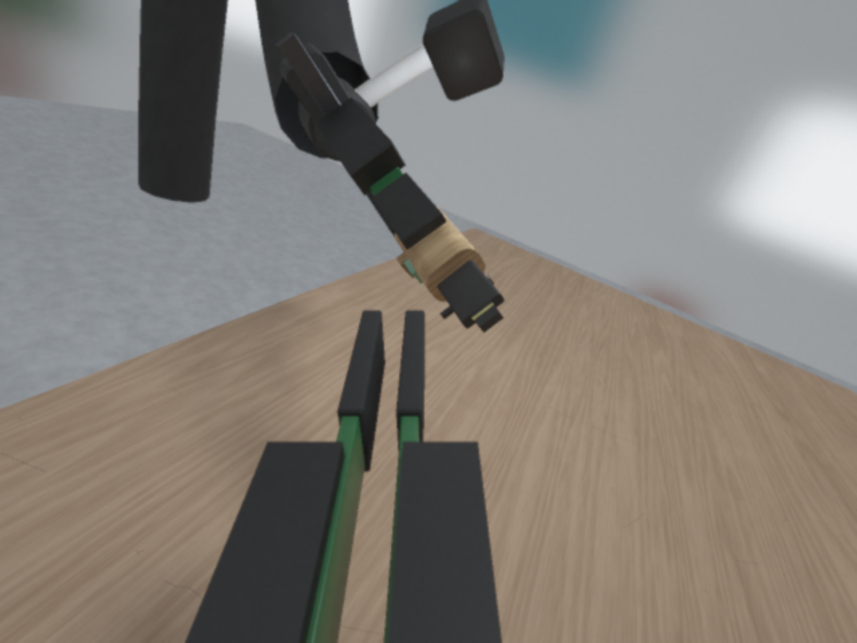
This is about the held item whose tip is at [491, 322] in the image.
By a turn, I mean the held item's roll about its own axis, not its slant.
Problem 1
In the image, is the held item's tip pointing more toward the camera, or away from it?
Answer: Toward
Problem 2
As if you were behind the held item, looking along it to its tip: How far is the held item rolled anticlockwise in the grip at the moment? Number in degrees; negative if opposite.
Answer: -4
